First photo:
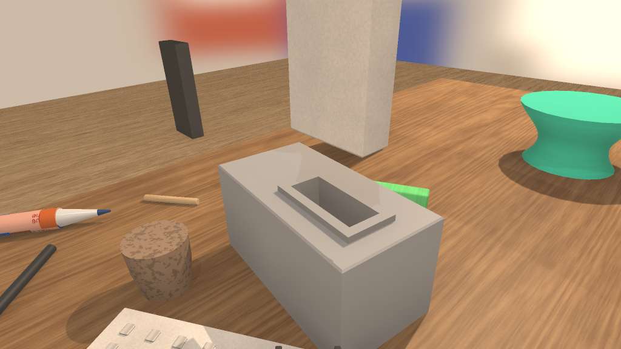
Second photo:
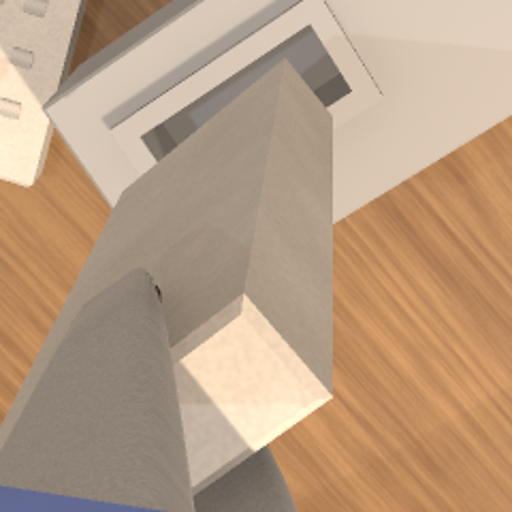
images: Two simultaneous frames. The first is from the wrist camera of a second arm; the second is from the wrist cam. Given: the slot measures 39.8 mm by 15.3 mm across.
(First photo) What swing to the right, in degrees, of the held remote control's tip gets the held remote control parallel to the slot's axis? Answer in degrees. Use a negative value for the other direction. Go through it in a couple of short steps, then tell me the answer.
Tip at [336, 139]
30 mm back along its center line: [338, 56]
If it were straight, that would be at [336, 56]
The difference has a component of 1.3 px to the right
At about 2.96 px/mm, that's 1.3 / 2.96 = 0.4 mm
Its back end leans asin(0.4 / 30) = 1° that way, so its tip points to the left
=> 1
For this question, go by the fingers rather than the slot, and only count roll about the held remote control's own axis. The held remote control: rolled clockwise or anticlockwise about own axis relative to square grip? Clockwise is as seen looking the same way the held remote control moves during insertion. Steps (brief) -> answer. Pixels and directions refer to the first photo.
Across its tip, its midline runs from [305, 127] to [372, 153]
Square in the fingers, that would run from [308, 126] to [369, 154]
So it's rolled about 5° anticlockwise
=> anticlockwise
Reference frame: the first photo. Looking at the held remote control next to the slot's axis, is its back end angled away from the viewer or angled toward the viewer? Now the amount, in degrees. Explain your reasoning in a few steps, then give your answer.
If it were straight, the held remote control would be seen about 69° from end-on
It's seen about 68° from end-on
Its back end leans 69 - 68 = 1° toward the viewer, so its tip points away from the viewer
=> toward, 1 degree
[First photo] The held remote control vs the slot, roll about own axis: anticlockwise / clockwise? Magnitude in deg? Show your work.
Across its tip, its midline runs from [305, 127] to [372, 153]
Matched to the slot, that would run from [309, 126] to [368, 154]
So it's rolled about 6° anticlockwise
=> anticlockwise, 6 degrees
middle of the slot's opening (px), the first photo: [332, 198]
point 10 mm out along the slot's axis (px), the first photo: [332, 177]
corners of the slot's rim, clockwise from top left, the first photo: [290, 186], [318, 176], [379, 213], [349, 227]
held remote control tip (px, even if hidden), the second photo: [226, 153]
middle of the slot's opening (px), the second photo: [244, 114]
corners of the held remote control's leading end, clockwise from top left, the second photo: [132, 190], [284, 65], [323, 114], [171, 235]
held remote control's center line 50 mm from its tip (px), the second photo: [201, 236]
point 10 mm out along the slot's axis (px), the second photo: [242, 125]
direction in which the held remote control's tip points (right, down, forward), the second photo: [0.11, -0.40, 0.91]
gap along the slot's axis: 27.4 mm
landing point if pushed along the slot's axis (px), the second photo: [233, 121]
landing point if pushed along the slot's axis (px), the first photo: [335, 201]
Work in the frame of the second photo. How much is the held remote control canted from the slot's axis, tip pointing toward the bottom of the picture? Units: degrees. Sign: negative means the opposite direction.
-1
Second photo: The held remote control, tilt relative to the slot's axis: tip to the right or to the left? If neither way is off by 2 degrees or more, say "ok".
ok
